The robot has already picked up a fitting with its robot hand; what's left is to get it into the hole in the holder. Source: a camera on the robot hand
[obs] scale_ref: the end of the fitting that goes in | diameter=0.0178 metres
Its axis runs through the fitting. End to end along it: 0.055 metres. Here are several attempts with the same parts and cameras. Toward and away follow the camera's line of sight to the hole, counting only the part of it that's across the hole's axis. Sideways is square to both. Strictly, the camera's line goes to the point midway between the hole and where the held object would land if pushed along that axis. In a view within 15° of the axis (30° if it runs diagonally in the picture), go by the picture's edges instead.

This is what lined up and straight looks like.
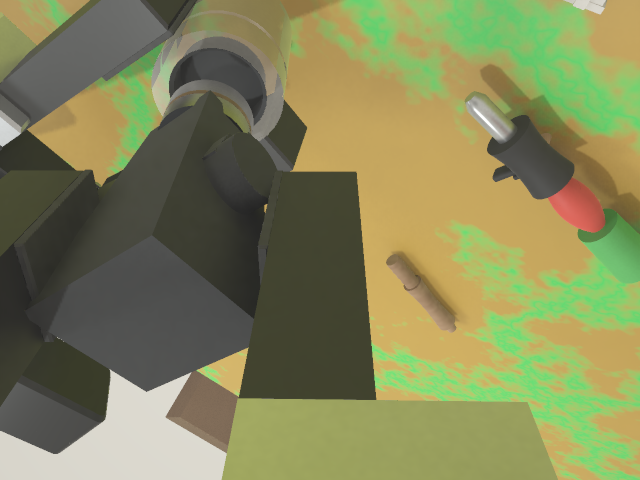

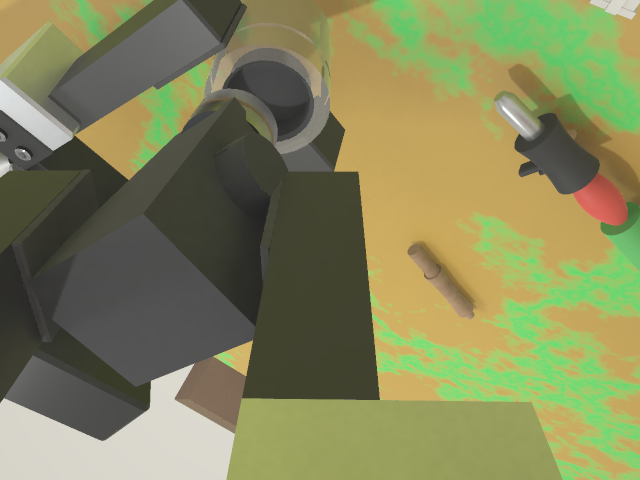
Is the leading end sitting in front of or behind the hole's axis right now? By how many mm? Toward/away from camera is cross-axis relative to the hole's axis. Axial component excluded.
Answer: In front, 1.4 mm

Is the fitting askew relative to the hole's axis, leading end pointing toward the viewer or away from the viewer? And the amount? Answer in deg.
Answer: Away, 5 degrees

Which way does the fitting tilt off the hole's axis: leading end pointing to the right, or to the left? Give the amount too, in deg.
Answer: Right, 8 degrees

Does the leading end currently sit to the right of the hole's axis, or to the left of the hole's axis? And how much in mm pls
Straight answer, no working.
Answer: Left, 5.6 mm

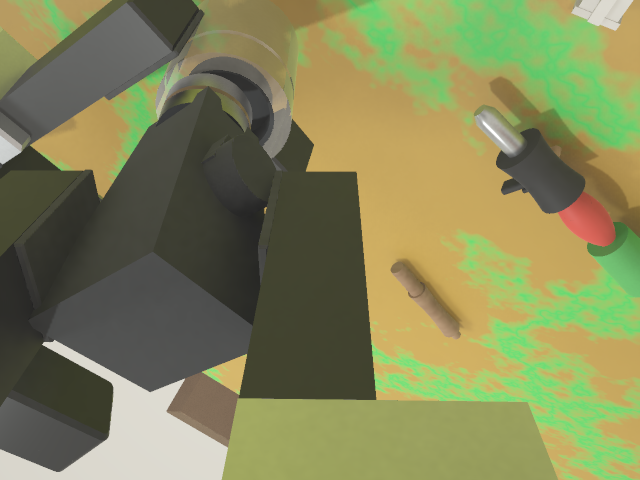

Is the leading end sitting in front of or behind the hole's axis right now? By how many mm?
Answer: In front, 2.5 mm

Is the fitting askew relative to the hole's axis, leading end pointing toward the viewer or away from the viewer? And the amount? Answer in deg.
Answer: Toward, 3 degrees

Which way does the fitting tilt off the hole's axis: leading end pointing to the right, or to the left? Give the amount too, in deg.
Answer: Left, 1 degree

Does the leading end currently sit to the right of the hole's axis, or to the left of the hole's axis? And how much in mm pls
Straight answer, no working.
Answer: Left, 3.2 mm

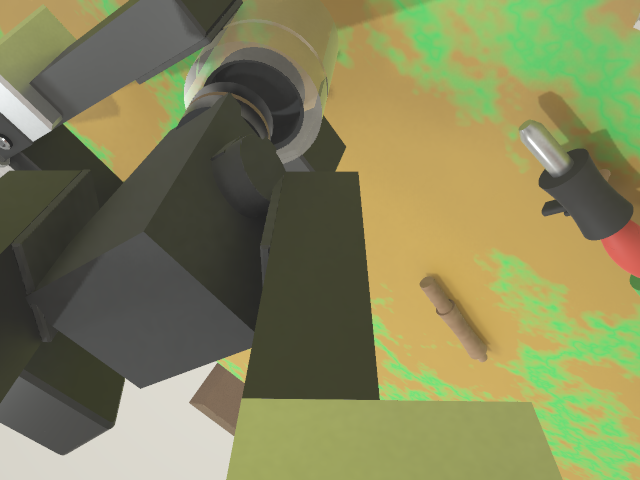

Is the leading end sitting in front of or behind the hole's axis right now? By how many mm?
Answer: Behind, 3.9 mm

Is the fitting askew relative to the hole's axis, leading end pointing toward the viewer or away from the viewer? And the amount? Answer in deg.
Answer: Away, 1 degree

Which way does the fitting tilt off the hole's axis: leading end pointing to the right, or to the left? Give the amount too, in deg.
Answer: 0 degrees

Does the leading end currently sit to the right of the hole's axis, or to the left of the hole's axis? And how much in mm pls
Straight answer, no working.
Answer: Left, 3.0 mm

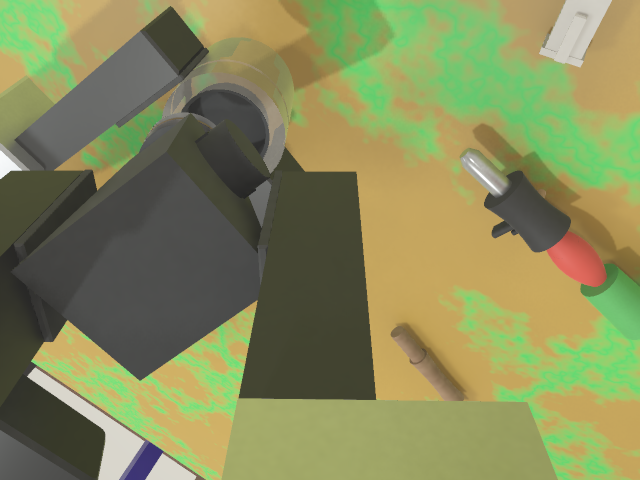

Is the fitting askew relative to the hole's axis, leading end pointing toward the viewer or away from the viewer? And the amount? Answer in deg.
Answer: Away, 10 degrees

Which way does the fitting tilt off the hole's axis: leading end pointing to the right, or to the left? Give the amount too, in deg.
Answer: Left, 4 degrees

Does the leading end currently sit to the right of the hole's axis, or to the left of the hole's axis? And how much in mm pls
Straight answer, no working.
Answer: Left, 5.4 mm
